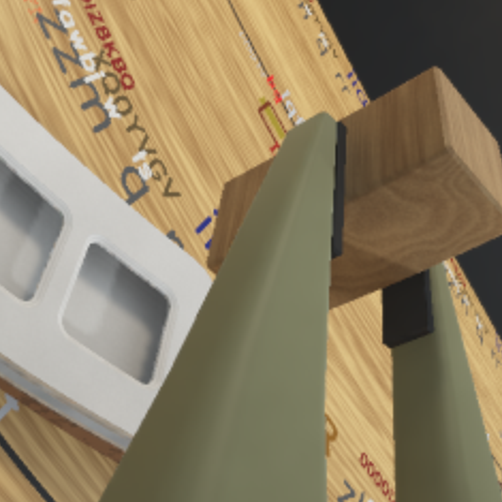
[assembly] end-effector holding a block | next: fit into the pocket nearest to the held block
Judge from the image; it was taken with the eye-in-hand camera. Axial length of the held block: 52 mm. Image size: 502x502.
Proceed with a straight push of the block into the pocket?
Yes. It's lined up and straight, so push it straight in.

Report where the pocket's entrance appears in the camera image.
(122, 311)

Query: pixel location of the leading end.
(252, 255)

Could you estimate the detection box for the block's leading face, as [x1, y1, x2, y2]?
[205, 185, 291, 325]

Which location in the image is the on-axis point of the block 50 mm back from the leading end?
(466, 150)

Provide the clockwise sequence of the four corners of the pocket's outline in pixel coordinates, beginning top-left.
(94, 235), (175, 297), (154, 388), (60, 326)

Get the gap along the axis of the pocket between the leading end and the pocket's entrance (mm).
42.0 mm

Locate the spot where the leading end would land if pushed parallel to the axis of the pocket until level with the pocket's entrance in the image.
(123, 311)

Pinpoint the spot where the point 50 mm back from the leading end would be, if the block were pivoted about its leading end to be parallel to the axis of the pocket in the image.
(466, 150)
